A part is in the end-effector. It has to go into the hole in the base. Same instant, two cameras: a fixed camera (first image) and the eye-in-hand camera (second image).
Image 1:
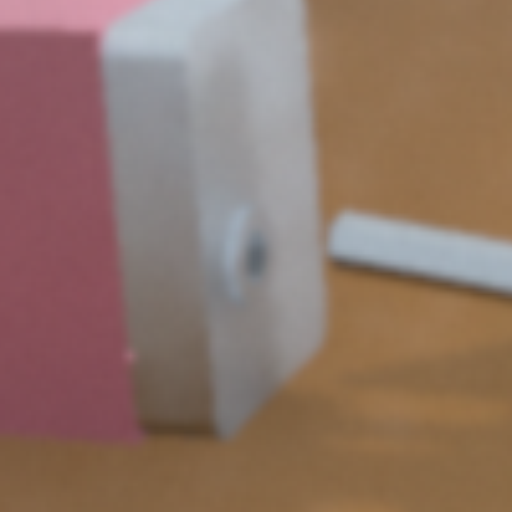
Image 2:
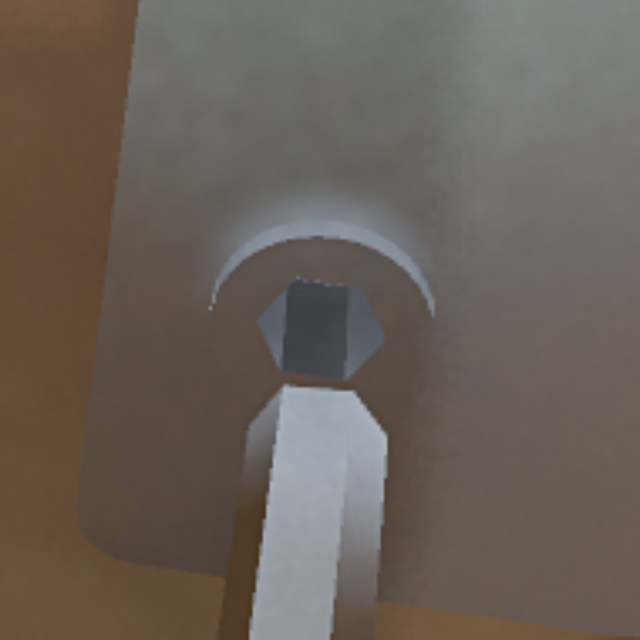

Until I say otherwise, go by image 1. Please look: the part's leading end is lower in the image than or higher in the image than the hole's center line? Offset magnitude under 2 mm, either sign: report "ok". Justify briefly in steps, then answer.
Tip at (336, 239), hole at (256, 256)
Gap along the axis ≈ 13.1 mm
Pushed straight in, it lands at (254, 235)
Its miss has a component of 20.5 px toward the top of the picture
Scale that way ≈ 6.68 px/mm
Offset = 20.5 / 6.68 = 3.1 mm
So: higher
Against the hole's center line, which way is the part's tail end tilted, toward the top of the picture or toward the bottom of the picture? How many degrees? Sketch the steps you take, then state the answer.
Tip at (336, 239)
20 mm back along its center line: (462, 264)
If it were straight, that would be at (463, 246)
The difference has a component of 18.4 px toward the bottom of the picture
At about 6.84 px/mm, that's 18.4 / 6.84 = 2.7 mm
Its tail end leans asin(2.7 / 20) = 8° that way, so its tip points toward the top of the picture
So: down, 8°
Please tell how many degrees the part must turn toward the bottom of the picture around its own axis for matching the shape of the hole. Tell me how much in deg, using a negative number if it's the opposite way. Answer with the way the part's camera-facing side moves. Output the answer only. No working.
-8
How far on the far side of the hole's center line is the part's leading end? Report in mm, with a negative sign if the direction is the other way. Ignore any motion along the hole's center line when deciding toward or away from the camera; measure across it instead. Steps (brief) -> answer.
Image 1: tip at (336, 239), hole at (256, 256)
Image 2: tip at (318, 425), hole at (321, 330)
Let g be the gap along the axis, d the offset away from image 1's camera, and s the offset downward in image 1
s ≈ -3.1 mm
In image 1 it looks 11.7 mm out along the axis: 0.93 g + 0.38 d = 11.7
In image 2 it looks 0.2 mm across the axis (right is positive): 0.9 d - 0.44 s = 0.2
Solving: g = 13.1 mm, d = -1.3 mm
So: -1.3
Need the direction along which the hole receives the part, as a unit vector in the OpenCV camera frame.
[-0.96, -0.02, 0.28]
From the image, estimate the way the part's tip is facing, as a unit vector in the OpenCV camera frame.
[-0.95, -0.16, 0.27]
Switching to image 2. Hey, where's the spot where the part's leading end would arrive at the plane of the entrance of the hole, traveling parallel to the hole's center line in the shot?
(326, 290)
